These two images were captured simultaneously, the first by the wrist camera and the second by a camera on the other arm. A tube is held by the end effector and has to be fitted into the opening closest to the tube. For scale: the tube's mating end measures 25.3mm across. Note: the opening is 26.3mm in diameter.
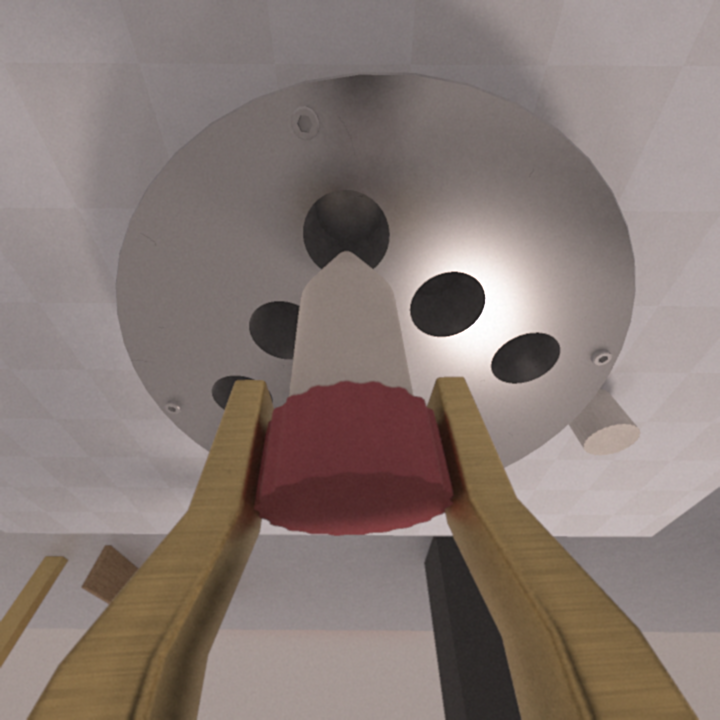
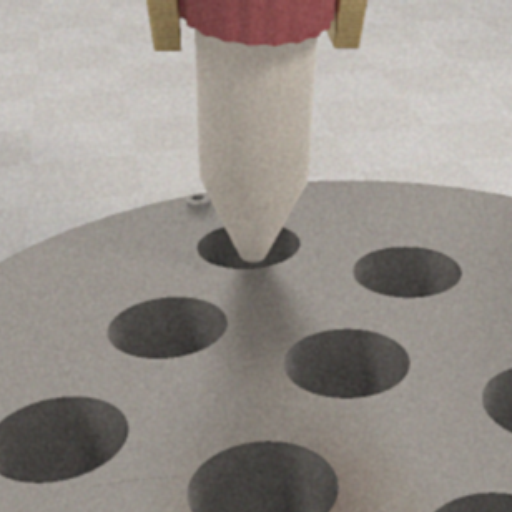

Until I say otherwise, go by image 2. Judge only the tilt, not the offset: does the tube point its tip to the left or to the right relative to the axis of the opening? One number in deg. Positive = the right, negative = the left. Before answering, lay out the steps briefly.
Tip at (252, 254)
50 mm back along its center line: (255, 59)
If it were straight, that would be at (237, 46)
The difference has a component of 16.8 px to the right
At about 4.69 px/mm, that's 16.8 / 4.69 = 3.6 mm
Its rear end leans asin(3.6 / 50) = 4° that way, so its tip points to the left
So: -4

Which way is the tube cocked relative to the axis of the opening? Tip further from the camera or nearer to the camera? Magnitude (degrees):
further, 9 degrees

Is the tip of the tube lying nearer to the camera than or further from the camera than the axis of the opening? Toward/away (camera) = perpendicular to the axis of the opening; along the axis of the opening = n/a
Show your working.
Image 2: tip at (252, 254), opening at (248, 244)
Image 1: tip at (346, 260), opening at (346, 237)
Let g be the gap along the axis, d the offset away from image 2's camera, and s the offset to the right in image 2
s ≈ 0.8 mm
In image 2 it looks -2.4 mm out along the axis: 0.9 g + 0.44 d = -2.4
In image 1 it looks 6.7 mm out along the axis: 0.32 g - 0.95 d = 6.7
Solving: g = 0.7 mm, d = -6.8 mm
So: nearer

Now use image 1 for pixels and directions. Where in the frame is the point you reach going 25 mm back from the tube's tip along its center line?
(348, 312)

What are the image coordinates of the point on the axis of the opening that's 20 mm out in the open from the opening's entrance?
(343, 264)

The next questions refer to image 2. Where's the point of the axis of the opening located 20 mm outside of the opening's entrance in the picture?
(243, 169)

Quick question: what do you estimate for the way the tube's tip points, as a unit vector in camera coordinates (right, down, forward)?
[-0.08, 0.72, 0.69]

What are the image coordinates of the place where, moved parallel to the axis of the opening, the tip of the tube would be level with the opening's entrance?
(252, 257)

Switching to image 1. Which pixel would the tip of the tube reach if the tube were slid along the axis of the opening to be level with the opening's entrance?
(346, 259)

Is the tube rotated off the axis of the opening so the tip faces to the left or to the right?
left

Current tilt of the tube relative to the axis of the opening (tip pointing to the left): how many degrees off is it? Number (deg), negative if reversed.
4

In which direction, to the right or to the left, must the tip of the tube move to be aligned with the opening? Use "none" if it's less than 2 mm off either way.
none

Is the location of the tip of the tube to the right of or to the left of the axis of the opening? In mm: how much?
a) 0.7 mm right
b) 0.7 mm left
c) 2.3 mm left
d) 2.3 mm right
a
